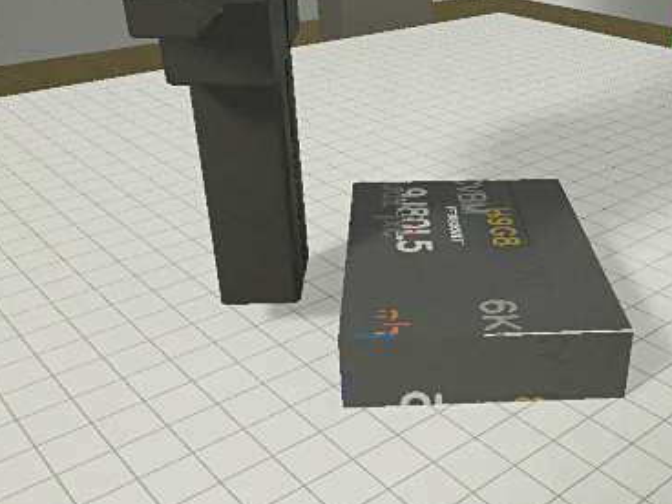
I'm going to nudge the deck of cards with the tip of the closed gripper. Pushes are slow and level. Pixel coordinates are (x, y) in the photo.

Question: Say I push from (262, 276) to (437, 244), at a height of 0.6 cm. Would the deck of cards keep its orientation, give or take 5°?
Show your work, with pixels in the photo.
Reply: In the photo, it goes mostly right.
The center of mass is at (468, 274). Projected to the push's height, it's at (468, 281).
The push's line passes above the center of mass.
Pushing right, above the center of mass, turns it clockwise.
Answer: No.
